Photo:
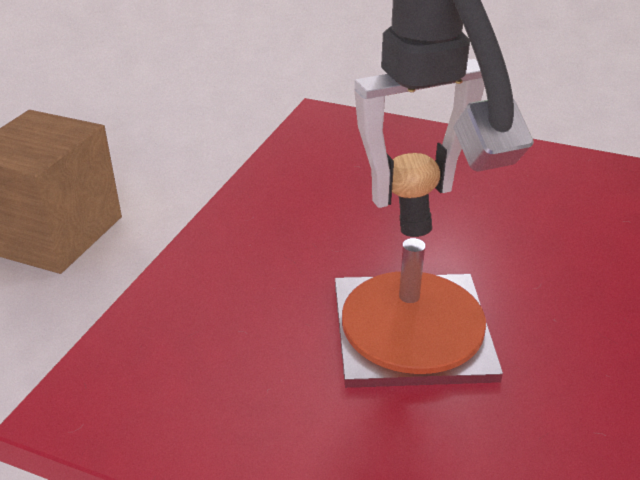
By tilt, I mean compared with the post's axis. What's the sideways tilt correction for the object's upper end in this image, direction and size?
Right, 9°

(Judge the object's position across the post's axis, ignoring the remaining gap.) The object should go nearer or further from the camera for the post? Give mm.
Nearer, 2 mm.

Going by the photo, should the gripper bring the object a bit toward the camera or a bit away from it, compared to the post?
A bit toward the camera, 2 mm.

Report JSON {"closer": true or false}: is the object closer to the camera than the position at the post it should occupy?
{"closer": false}

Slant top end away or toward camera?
toward
